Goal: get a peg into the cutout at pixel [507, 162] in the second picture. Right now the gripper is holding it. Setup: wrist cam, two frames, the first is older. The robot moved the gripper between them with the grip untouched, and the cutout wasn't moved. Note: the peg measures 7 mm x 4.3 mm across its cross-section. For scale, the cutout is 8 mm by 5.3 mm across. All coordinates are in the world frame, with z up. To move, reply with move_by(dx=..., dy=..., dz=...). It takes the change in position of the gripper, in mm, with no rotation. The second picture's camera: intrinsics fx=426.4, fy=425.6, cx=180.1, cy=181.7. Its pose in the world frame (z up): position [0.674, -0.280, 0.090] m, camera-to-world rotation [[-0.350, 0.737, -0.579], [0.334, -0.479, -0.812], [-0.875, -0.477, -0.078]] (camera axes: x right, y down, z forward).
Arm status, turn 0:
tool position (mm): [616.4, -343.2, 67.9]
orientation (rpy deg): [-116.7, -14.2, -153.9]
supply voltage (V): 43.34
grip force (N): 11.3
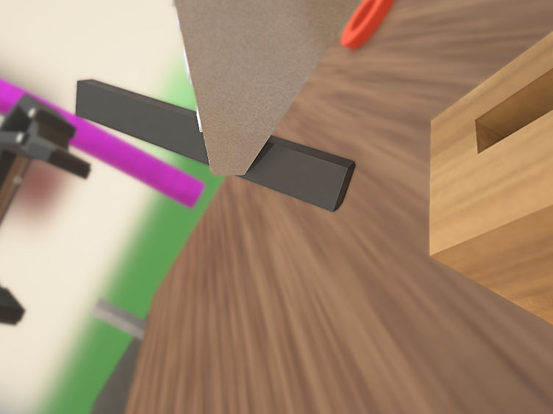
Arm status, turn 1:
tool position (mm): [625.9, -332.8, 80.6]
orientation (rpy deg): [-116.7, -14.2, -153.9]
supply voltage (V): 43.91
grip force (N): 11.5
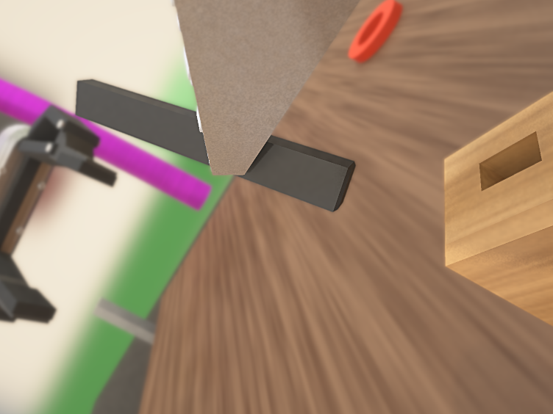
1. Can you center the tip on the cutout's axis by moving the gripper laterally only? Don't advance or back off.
move_by(dx=-5.9, dy=12.5, dz=0.0)

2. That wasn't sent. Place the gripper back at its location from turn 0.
move_by(dx=-9.5, dy=-10.4, dz=-12.7)
